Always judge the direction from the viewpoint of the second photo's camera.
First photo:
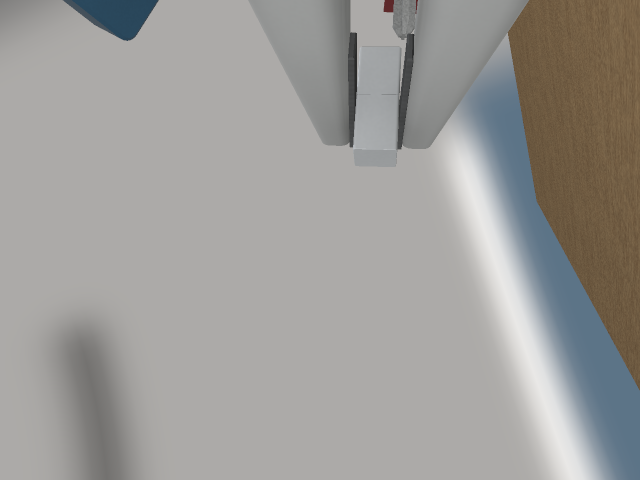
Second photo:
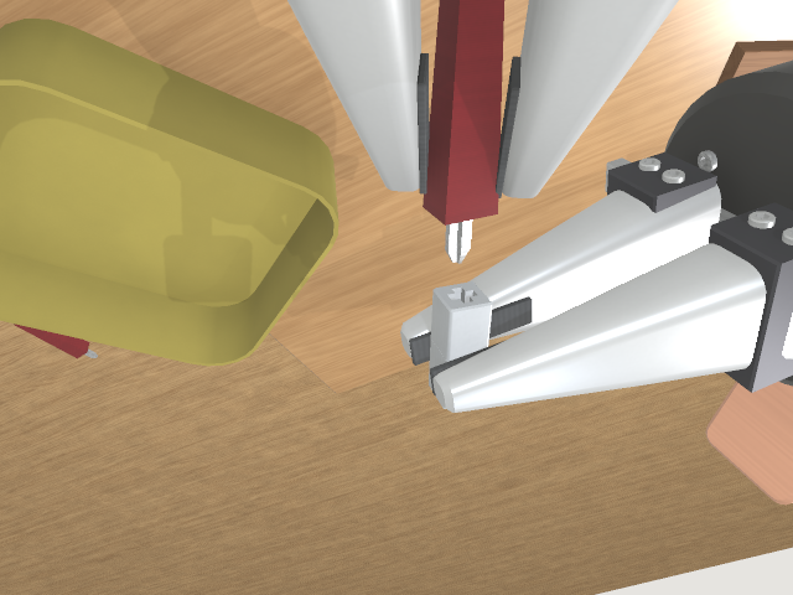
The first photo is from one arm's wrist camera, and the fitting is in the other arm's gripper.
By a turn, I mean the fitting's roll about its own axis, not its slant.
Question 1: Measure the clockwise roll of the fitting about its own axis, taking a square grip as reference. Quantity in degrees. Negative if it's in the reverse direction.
-31
